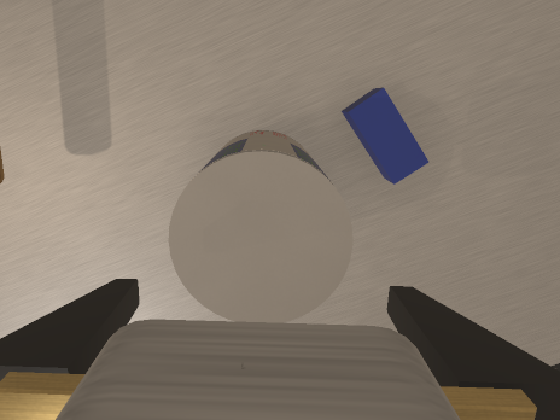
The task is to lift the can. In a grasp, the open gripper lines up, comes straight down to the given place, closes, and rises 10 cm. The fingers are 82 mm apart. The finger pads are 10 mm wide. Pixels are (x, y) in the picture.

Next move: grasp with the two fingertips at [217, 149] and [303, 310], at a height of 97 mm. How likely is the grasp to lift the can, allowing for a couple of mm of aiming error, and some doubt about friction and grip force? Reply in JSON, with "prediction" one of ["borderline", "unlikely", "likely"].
{"prediction": "likely"}
